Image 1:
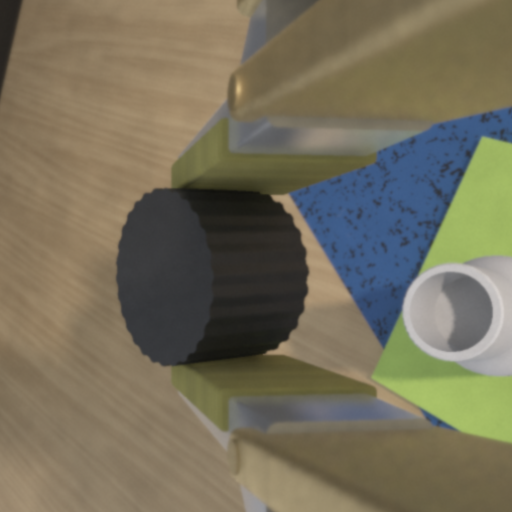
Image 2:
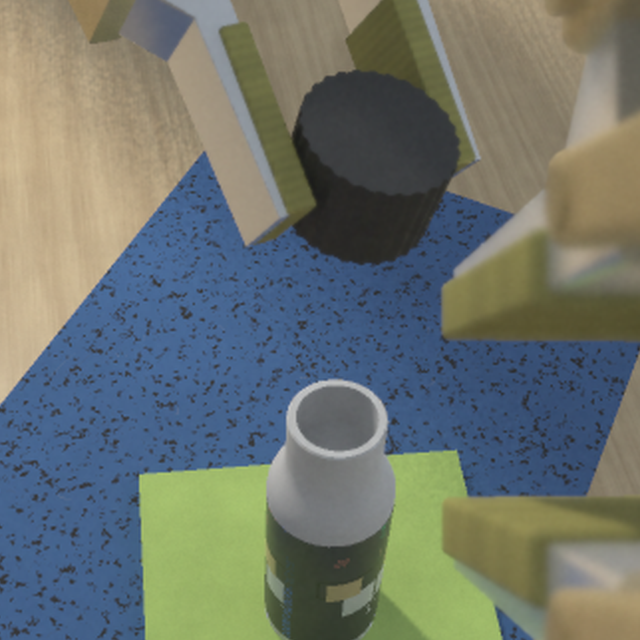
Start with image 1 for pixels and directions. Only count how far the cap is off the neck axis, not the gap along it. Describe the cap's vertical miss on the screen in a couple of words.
Too far up
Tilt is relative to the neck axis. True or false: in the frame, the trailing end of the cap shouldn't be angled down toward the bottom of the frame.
True
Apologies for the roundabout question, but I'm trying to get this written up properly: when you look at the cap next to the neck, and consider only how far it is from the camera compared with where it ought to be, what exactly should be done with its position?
Move it closer to the camera
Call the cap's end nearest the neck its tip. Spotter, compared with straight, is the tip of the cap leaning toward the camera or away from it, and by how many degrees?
Toward the camera, 11°
